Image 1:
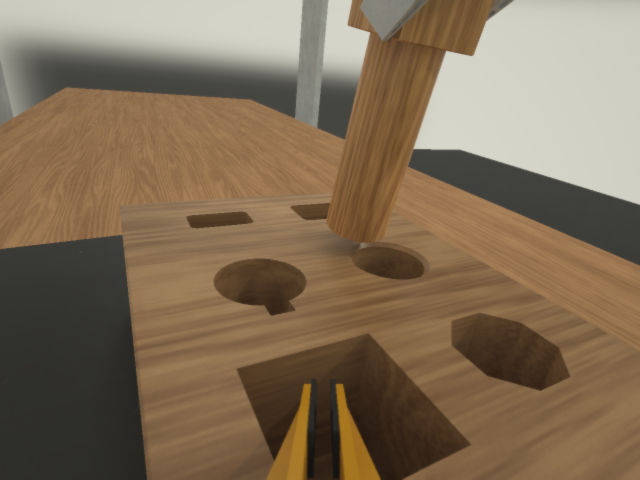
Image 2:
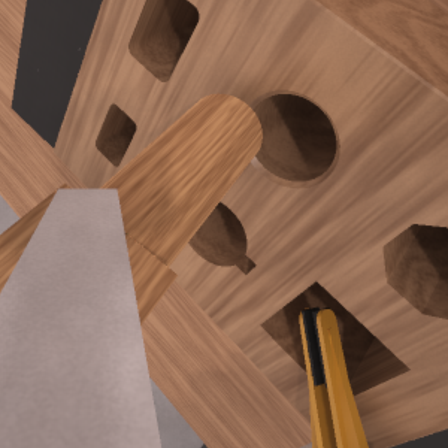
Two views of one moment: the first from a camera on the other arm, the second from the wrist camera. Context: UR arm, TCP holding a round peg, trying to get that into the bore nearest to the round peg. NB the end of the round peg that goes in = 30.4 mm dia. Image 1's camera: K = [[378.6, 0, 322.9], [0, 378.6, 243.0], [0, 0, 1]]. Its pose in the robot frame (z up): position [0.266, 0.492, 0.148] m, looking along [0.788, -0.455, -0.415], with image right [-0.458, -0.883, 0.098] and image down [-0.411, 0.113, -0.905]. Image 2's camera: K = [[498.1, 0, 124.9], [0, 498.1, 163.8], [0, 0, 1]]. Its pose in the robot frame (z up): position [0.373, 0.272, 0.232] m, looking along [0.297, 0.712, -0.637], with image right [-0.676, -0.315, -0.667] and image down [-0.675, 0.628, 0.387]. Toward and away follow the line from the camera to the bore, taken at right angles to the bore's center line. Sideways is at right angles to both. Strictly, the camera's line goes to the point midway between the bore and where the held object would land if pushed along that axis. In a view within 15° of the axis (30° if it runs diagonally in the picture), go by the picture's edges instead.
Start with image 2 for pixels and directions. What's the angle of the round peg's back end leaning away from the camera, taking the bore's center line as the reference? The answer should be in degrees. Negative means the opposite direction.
-4.1
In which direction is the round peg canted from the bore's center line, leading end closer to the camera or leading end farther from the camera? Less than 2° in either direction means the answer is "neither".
farther
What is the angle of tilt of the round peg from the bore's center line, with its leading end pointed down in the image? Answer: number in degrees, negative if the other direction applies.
-8.6
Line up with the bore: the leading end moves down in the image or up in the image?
down
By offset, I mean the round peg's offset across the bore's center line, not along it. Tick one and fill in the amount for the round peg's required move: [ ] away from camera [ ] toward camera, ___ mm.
Toward camera, 13.0 mm
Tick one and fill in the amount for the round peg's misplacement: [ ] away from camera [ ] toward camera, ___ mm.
Away from camera, 13.0 mm
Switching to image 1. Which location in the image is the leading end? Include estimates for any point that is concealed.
(355, 226)
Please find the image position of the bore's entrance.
(388, 258)
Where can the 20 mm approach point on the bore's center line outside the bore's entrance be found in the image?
(395, 220)
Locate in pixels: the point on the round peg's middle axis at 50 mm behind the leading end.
(383, 128)
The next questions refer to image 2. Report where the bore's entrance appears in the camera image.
(286, 140)
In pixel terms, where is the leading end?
(224, 130)
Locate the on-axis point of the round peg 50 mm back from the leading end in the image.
(161, 197)
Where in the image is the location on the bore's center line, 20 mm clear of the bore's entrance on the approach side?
(260, 161)
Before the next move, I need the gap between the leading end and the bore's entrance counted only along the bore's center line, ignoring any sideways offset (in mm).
10.0 mm
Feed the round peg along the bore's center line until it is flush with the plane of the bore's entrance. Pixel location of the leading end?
(237, 121)
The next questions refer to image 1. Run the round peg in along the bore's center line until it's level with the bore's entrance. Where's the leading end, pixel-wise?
(353, 243)
